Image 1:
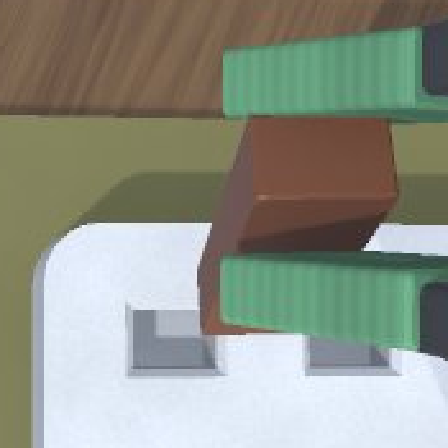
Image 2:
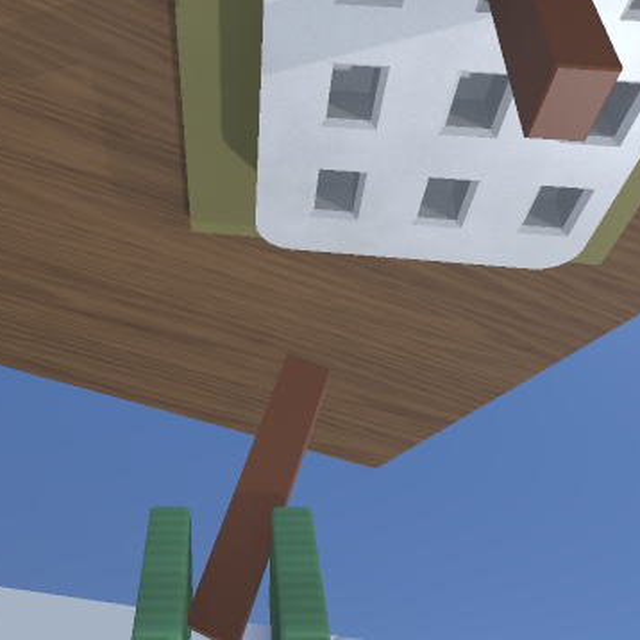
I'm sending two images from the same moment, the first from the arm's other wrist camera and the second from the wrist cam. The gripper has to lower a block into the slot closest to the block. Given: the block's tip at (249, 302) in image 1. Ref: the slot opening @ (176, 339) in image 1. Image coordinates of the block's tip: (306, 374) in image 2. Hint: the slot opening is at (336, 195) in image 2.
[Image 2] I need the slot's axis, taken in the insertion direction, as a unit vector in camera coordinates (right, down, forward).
[0.11, -0.74, 0.66]
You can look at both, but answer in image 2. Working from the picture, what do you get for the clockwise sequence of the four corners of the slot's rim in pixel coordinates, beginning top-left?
(319, 173), (360, 176), (352, 216), (313, 213)
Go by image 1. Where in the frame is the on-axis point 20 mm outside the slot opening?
(201, 341)
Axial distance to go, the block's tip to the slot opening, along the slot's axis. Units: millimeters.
52.4 mm
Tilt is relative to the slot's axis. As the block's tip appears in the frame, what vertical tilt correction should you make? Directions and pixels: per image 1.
Tip tilted up
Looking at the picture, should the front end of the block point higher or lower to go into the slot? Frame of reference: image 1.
higher
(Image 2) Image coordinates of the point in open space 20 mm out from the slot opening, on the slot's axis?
(336, 255)
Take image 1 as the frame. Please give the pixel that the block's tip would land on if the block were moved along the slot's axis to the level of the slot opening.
(173, 305)
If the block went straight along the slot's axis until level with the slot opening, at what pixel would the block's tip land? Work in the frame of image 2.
(313, 195)
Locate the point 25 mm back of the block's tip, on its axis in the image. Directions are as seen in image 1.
(279, 242)
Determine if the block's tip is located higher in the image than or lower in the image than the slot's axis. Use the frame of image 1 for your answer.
Higher
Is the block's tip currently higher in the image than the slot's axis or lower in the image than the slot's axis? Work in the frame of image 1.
Higher
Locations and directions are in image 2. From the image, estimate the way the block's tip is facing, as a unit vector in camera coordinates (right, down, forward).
[0.38, -0.76, 0.53]
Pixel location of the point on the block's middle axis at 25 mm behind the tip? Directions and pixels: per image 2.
(265, 488)
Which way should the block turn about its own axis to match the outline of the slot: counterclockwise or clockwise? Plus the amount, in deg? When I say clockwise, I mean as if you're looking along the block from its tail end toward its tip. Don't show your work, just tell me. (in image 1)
0°
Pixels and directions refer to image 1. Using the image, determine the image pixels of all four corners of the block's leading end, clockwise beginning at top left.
(196, 271), (297, 270), (303, 334), (200, 336)
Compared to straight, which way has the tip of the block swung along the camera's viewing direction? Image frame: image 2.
Toward the camera
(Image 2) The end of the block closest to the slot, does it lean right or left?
It leans right.
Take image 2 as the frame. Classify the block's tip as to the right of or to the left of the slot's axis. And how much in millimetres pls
Left, 6.1 mm
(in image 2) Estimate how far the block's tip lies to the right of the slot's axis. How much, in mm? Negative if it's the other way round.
-6.1
